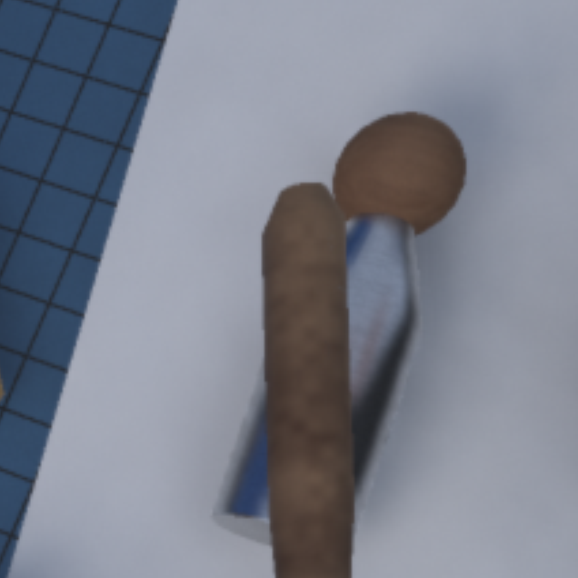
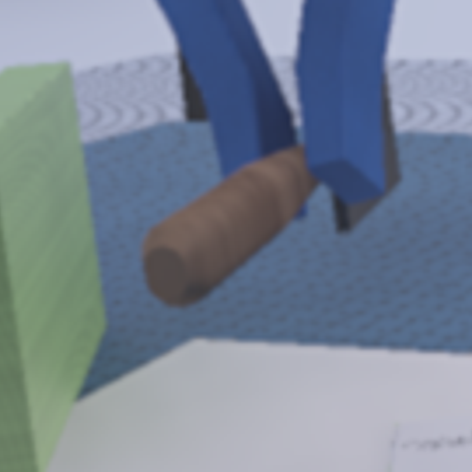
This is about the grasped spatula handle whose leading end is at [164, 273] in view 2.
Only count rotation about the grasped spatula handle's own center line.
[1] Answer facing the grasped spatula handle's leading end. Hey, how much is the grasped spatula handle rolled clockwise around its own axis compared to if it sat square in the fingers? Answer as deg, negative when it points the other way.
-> 10
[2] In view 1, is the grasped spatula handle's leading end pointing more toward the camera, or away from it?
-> Away
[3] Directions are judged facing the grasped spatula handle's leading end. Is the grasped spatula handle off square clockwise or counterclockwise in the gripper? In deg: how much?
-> Clockwise, 10 degrees
